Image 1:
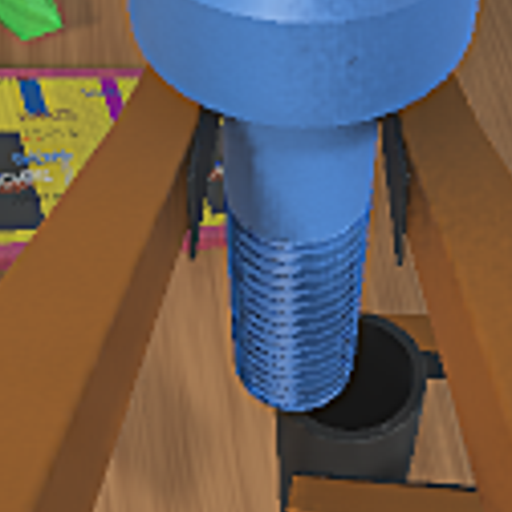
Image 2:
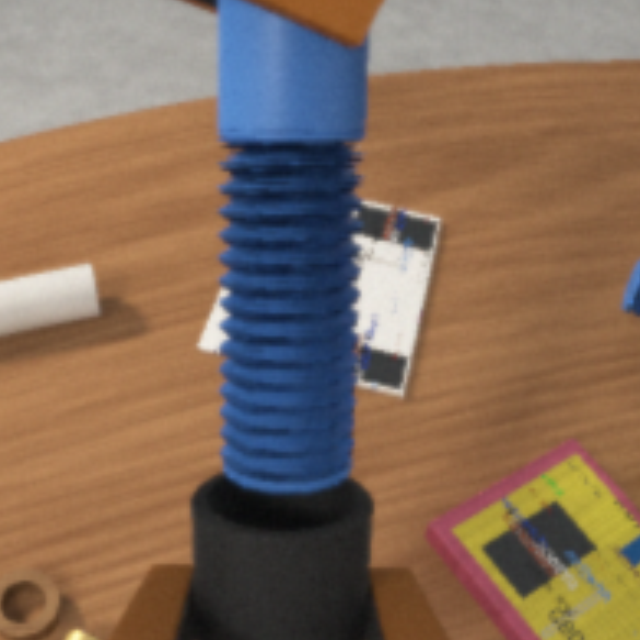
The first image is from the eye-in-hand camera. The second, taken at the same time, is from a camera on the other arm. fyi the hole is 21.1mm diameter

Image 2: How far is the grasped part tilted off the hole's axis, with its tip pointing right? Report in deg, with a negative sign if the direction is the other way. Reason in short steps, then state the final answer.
Tip at [287, 467]
50 mm back along its center line: [292, 121]
If it were straight, that would be at [292, 121]
The difference has a component of 0.2 px left
At about 7.66 px/mm, that's 0.2 / 7.66 = 0.0 mm
Its tail end leans asin(0.0 / 50) = 0° that way
Final answer: 0

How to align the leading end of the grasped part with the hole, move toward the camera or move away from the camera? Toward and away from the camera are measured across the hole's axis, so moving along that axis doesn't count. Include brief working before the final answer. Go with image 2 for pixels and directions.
Image 2: tip at [287, 467], hole at [282, 496]
Image 1: tip at [293, 361], hole at [350, 374]
Let g be the gap along the axis, d the offset away from image 2's camera, and s the offset to the right in image 2
s ≈ 0.6 mm
In image 2 it looks 4.3 mm out along the axis: 0.91 g + 0.41 d = 4.3
In image 1 it looks -9.6 mm across the axis (right is positive): -1.0 d + 0.09 s = -9.6
Solving: g = 0.4 mm, d = 9.7 mm
Final answer: Toward
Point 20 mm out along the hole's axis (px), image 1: [355, 311]
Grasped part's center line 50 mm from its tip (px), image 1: [298, 177]
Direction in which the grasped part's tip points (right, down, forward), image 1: [-0.02, 0.70, 0.72]
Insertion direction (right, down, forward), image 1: [0.00, 0.70, 0.71]
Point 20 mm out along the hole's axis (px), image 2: [284, 357]
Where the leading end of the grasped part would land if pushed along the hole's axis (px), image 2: [287, 469]
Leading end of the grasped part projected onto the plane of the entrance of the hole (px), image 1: [293, 362]
